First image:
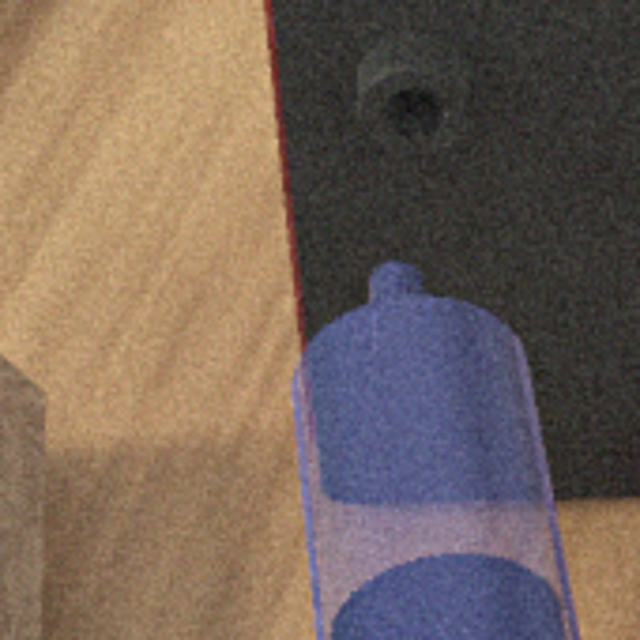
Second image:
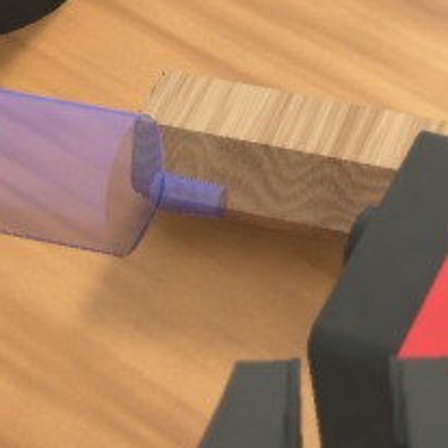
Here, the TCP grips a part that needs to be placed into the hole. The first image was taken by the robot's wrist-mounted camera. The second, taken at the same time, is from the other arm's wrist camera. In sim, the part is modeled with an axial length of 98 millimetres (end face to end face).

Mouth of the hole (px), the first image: (413, 113)
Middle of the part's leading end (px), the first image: (395, 280)
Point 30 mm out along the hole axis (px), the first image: (411, 359)
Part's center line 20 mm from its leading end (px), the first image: (421, 458)
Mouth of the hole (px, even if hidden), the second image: (358, 243)
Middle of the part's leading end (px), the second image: (222, 202)
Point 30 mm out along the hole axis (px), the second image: (140, 181)
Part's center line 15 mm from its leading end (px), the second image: (112, 182)
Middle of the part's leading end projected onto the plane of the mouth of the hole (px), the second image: (363, 242)
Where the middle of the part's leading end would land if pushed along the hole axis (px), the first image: (397, 127)

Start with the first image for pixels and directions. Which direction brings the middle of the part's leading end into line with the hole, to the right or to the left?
Right

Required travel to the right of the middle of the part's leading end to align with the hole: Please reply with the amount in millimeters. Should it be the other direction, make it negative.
1.4

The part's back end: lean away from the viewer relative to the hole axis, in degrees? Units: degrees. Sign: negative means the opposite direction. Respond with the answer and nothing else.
-1

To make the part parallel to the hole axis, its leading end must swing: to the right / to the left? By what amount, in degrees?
Right, 6 degrees

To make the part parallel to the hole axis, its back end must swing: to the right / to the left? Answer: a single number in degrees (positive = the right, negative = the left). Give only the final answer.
-6

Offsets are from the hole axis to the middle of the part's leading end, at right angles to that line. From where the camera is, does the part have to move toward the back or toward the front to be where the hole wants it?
front
